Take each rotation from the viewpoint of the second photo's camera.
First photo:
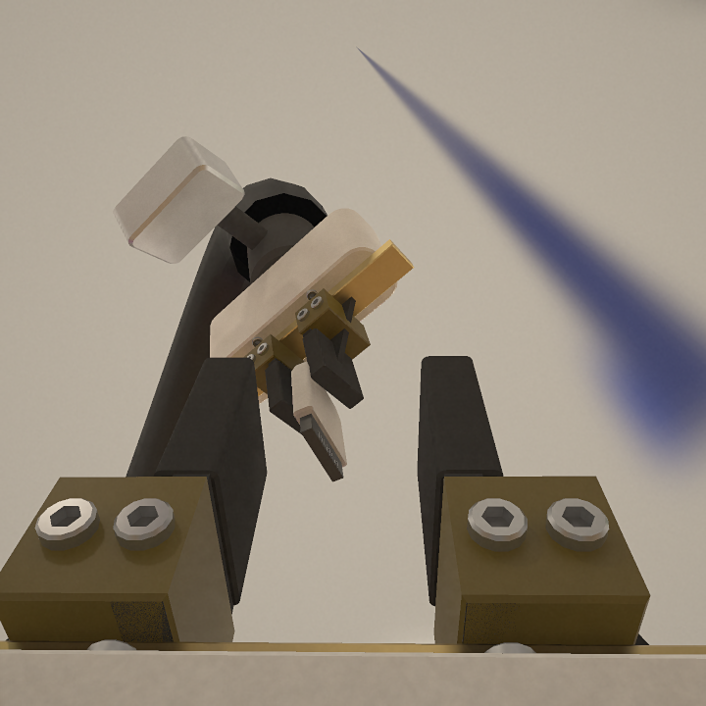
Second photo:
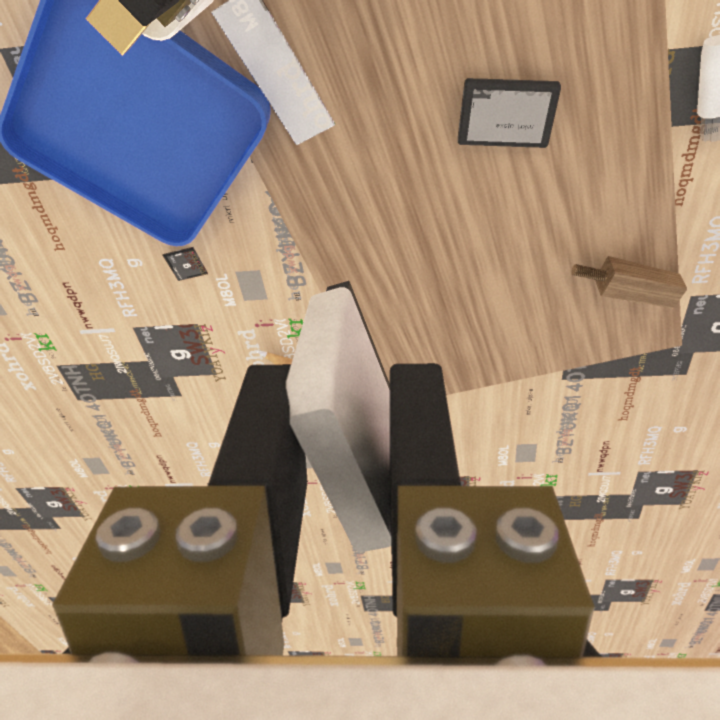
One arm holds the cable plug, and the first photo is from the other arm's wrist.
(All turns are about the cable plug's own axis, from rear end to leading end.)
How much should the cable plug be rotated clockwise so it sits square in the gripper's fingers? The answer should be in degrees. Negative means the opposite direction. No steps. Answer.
18
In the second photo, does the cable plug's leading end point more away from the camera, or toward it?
Away
